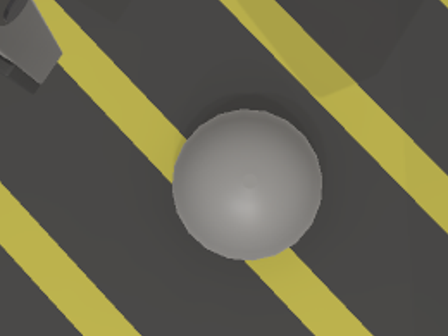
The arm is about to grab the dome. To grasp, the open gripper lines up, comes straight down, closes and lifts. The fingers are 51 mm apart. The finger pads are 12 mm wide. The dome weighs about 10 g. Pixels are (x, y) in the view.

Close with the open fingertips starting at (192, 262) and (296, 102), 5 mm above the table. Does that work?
Yes
